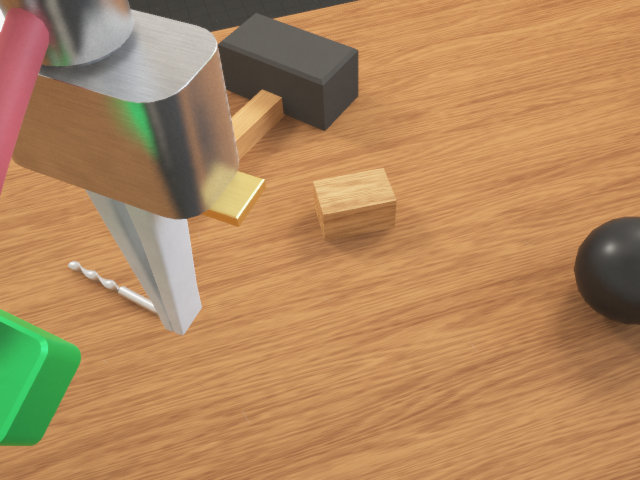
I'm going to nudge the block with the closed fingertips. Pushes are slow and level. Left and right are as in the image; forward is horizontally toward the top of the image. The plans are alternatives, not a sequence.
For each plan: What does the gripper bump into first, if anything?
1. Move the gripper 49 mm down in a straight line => Nothing
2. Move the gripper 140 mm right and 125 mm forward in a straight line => Nothing
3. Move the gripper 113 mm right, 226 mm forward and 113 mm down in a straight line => The block
